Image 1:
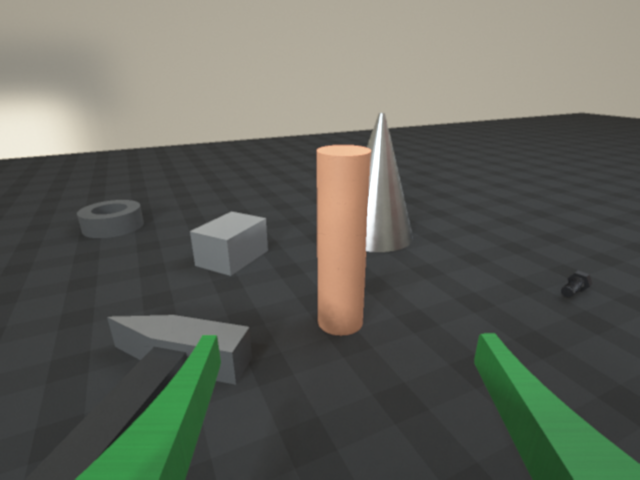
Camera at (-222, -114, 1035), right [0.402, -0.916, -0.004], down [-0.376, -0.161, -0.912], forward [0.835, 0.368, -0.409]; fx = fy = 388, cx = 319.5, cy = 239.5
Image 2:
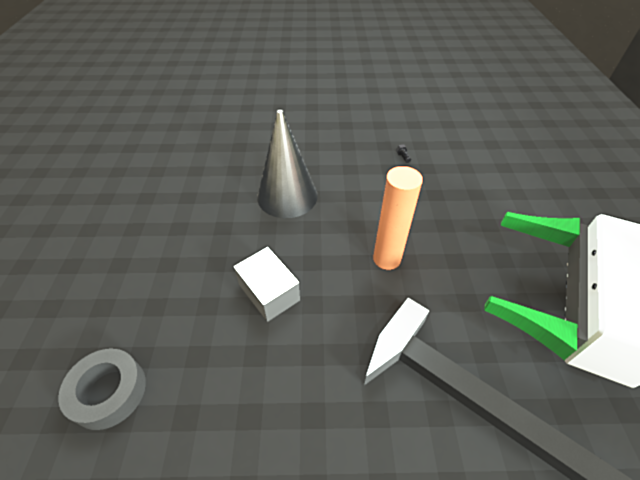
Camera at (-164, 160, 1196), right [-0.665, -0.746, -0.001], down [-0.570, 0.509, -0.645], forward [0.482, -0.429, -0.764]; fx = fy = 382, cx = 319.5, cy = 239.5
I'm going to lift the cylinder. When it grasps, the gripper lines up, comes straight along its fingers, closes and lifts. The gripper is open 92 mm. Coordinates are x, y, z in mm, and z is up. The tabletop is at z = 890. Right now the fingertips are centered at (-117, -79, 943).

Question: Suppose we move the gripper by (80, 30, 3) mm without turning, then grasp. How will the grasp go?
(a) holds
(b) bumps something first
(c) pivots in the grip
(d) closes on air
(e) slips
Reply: a

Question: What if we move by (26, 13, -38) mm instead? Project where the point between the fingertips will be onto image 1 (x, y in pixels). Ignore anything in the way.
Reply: (339, 370)

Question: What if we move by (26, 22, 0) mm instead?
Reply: (319, 298)

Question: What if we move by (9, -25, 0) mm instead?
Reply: (423, 351)

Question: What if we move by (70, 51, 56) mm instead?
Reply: (301, 145)

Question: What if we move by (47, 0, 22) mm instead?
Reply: (385, 241)

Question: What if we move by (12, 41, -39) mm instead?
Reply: (271, 376)

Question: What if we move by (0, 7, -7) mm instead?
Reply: (330, 358)

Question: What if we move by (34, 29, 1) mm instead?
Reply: (313, 283)
